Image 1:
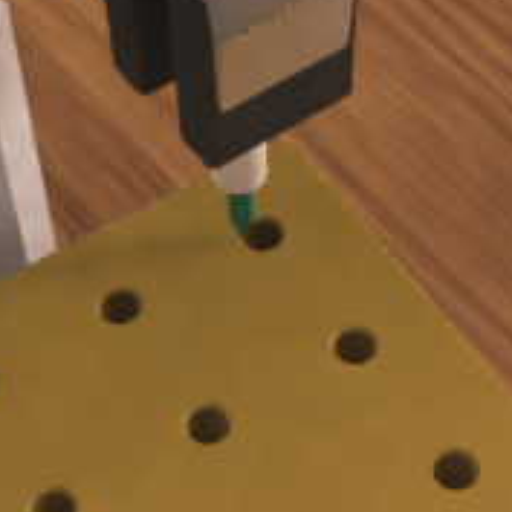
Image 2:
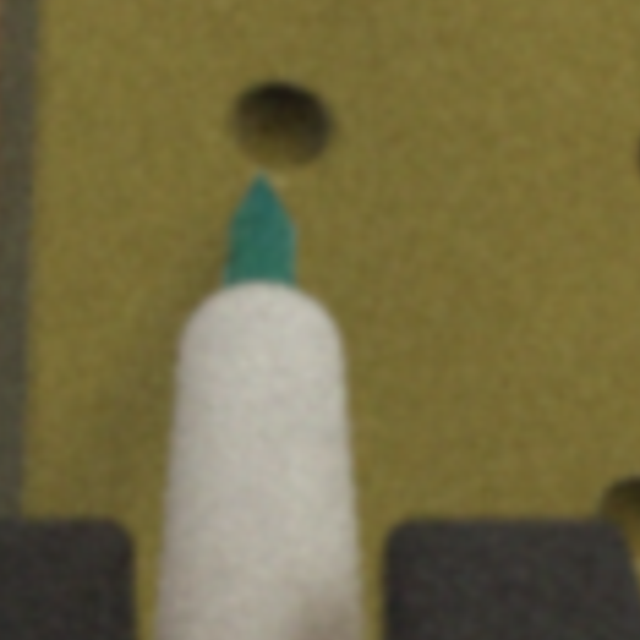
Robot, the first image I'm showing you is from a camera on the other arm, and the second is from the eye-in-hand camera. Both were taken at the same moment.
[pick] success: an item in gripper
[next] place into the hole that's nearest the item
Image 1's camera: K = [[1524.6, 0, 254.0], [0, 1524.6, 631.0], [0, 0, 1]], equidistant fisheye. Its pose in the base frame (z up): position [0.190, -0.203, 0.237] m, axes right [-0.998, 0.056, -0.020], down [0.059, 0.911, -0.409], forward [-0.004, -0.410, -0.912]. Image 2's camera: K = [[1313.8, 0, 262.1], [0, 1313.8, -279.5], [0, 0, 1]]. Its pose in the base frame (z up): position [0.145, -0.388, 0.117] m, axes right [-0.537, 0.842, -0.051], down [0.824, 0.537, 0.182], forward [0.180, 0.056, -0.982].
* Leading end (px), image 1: (242, 236)
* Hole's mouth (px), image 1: (261, 233)
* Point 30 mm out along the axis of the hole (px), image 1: (258, 112)
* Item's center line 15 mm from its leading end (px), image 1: (239, 182)
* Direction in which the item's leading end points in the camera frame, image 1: [0.02, 0.35, 0.94]
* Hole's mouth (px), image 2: (280, 132)
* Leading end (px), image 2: (260, 175)
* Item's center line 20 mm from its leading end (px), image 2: (260, 383)
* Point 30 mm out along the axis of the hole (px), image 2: (255, 454)
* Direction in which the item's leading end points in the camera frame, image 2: [0.00, -0.22, 0.98]
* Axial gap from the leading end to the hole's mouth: 0.2 mm
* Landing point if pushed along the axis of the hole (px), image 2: (260, 174)
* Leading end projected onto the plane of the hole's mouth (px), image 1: (242, 236)
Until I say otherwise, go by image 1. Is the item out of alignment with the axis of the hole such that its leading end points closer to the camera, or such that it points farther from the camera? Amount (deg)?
3.6 degrees farther
